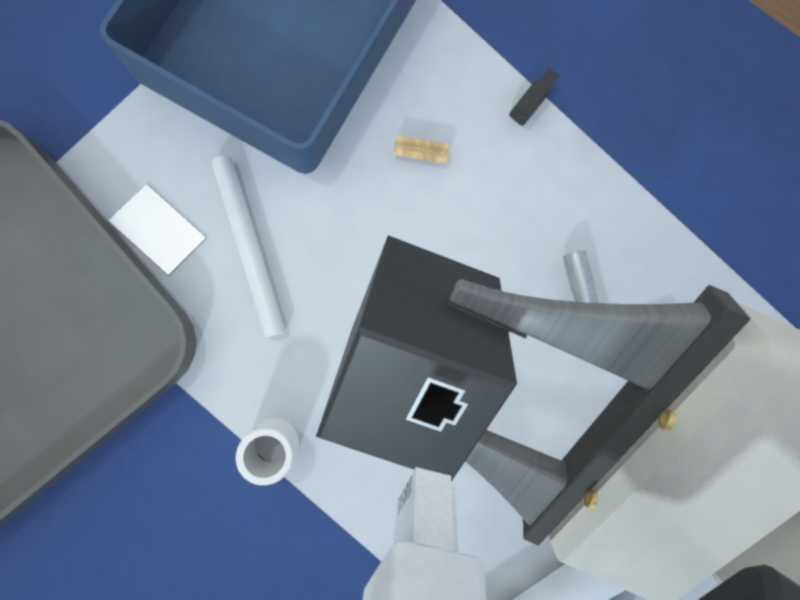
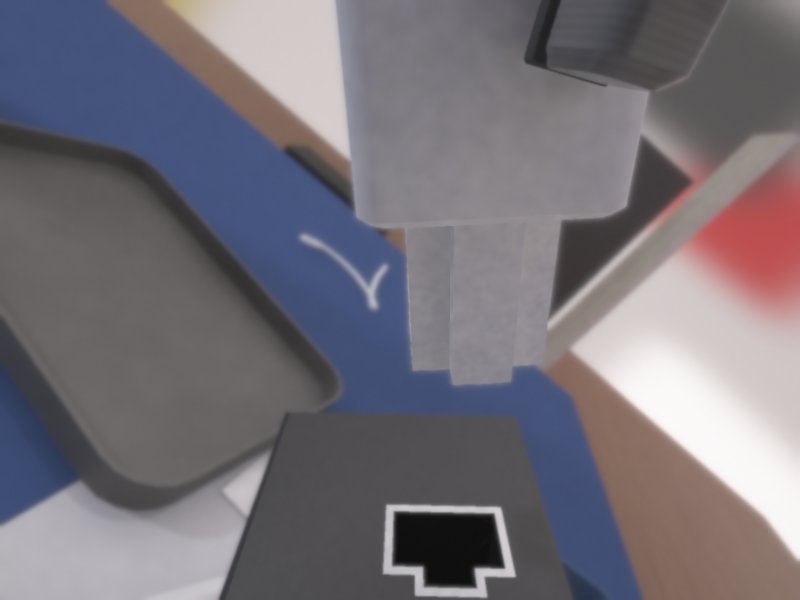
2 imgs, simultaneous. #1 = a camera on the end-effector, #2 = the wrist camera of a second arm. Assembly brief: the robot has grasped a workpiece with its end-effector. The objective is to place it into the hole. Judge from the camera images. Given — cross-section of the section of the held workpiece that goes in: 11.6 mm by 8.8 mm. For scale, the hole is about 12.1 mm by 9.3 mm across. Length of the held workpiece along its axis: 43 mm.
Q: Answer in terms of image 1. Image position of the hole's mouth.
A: x=434, y=405
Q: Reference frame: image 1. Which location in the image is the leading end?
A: x=422, y=488
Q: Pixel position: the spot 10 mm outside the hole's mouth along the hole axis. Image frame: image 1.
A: x=432, y=438
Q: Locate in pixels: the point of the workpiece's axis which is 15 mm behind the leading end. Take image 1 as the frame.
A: x=420, y=574
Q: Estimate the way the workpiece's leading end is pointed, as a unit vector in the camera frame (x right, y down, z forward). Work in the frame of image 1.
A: [0.05, -0.58, 0.81]
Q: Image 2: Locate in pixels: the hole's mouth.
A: x=446, y=538
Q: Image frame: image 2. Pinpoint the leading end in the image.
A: x=471, y=348
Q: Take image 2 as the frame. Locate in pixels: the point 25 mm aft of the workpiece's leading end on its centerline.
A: x=482, y=51
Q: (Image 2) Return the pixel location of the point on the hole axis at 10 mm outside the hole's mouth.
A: x=451, y=472
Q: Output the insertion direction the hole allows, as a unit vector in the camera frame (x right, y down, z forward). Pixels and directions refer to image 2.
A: [-0.02, 0.90, 0.43]
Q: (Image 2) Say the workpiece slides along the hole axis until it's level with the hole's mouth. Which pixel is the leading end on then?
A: x=455, y=524
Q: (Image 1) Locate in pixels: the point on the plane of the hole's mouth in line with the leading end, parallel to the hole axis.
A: x=428, y=399
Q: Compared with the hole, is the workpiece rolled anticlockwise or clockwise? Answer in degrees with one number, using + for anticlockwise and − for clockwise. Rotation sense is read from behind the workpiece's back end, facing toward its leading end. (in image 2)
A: 2
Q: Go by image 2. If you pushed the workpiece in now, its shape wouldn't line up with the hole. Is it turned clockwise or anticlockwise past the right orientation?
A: It's turned anticlockwise past it.
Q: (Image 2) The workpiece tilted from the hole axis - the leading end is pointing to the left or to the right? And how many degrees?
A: Right, 3 degrees
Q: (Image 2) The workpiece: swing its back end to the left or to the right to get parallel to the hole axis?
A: Right
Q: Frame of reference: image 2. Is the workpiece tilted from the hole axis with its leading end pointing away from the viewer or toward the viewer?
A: Away
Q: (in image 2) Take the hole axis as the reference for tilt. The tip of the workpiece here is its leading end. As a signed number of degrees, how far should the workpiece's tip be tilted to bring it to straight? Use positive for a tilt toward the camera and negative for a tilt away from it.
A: +5°
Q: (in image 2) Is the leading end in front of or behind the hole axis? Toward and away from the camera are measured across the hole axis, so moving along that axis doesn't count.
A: Behind
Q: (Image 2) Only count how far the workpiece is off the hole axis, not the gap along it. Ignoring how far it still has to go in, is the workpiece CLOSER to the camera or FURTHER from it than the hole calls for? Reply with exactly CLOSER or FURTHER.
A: FURTHER
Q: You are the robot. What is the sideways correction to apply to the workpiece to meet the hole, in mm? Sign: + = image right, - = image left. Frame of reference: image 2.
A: -0.9 mm
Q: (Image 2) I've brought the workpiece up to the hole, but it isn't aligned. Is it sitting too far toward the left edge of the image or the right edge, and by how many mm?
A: The right edge, 0.9 mm
